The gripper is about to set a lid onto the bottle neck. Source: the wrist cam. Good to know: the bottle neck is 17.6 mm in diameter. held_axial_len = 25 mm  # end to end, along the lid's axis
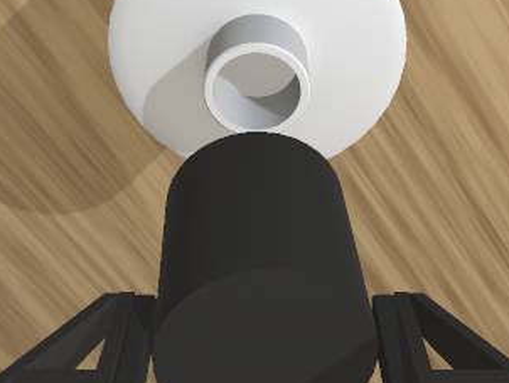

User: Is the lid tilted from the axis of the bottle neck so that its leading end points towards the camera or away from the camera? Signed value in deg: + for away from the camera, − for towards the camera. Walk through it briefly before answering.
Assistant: If it were straight, the lid would be seen about 38° from end-on
It's seen about 38° from end-on
Its tail end leans 38 - 38 = 0°
Answer: 0

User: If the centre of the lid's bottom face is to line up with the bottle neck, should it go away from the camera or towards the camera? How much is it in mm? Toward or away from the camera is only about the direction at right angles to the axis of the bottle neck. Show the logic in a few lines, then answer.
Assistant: Leading end at x=254, y=205, bottle neck at x=256, y=92
Gap along the axis ≈ 25.5 mm
Pushed straight on, it lands at x=256, y=107
Its miss has a component of 15.0 px away from the camera
Scale that way ≈ 5.32 px/mm
Offset = 15.0 / 5.32 = 2.8 mm
Answer: Towards, 2.8 mm

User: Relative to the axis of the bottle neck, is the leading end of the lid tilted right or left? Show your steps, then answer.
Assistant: Leading end at x=254, y=205
20 mm back along its center line: x=263, y=320
If it were straight, that would be at x=252, y=320
The difference has a component of 10.5 px right
At about 9.07 px/mm, that's 10.5 / 9.07 = 1.2 mm
Its tail end leans asin(1.2 / 20) = 3° that way, so its leading end points left
Answer: Left
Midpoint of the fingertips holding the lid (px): x=264, y=307
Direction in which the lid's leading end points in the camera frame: [-0.06, -0.40, 0.91]
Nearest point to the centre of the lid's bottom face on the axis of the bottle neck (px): x=254, y=188
